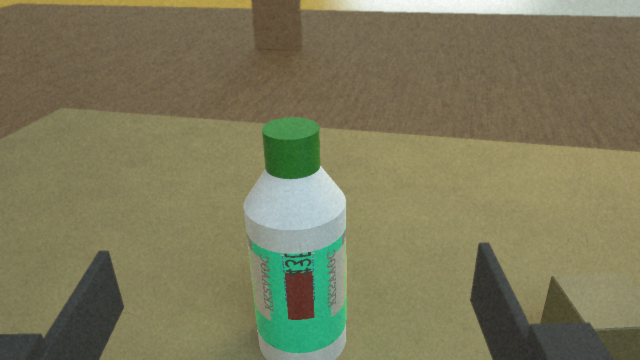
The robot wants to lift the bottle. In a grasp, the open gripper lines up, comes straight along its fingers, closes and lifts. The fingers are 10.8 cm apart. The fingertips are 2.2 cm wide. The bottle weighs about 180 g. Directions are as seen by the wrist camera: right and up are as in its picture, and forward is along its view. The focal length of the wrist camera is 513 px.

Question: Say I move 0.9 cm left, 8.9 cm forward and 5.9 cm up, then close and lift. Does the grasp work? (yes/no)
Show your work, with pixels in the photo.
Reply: Open fingertips: (173, 118) and (399, 113)
Their height above the table: 14.6 cm
Way in: clear.
The fingers overlap it by 1.2 cm from their tips.
Width at the pads: 2.6 cm
Once gripped, the pads press on it about 15° from head-on.
Weight: about 180 g
Center of mass: (298, 260)
The pads can hold that.
Answer: yes

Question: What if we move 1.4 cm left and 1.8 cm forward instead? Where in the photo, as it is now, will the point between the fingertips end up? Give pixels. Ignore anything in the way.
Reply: (257, 264)

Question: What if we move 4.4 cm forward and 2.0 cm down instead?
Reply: (299, 304)
